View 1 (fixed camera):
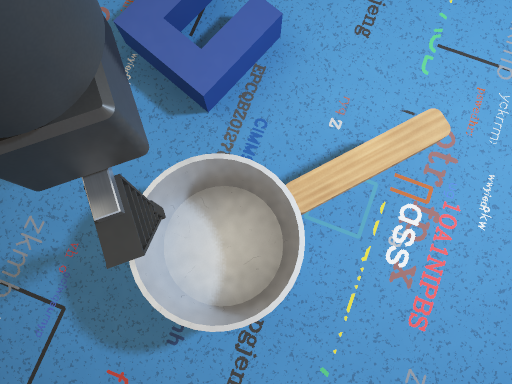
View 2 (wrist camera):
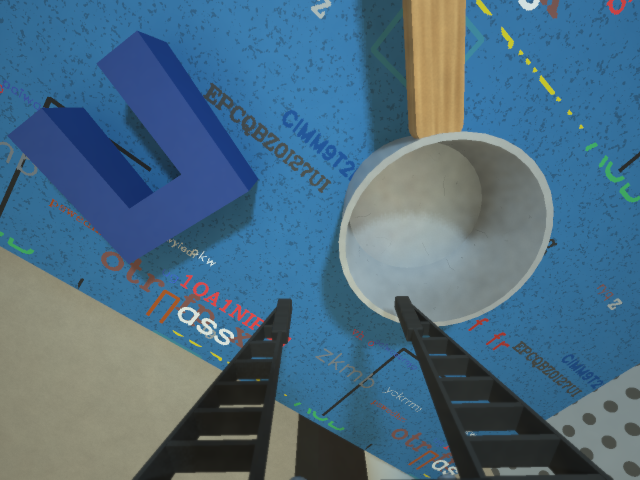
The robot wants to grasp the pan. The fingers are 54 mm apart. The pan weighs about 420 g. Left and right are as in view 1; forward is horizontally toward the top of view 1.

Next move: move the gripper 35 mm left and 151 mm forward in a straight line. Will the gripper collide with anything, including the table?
No
